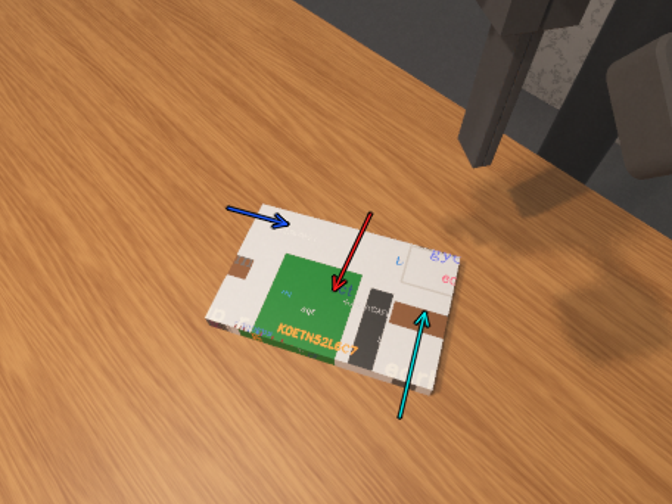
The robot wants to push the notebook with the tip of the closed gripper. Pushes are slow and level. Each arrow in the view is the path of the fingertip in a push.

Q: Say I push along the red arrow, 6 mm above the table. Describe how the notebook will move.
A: It slides along with almost no turn.
